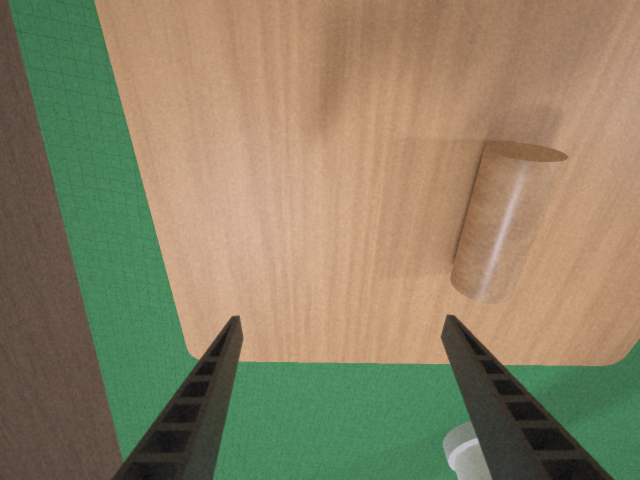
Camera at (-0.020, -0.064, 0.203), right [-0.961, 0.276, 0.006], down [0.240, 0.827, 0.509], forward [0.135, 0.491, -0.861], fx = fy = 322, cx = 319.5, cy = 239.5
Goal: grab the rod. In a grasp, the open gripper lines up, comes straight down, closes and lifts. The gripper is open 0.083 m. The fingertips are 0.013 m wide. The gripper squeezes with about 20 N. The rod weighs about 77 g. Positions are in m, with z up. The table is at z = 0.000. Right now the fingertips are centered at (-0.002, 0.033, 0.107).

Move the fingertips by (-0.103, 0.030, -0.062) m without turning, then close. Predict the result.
The fingers miss it, and close on air.

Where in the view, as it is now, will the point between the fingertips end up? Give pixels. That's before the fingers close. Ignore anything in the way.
(520, 247)
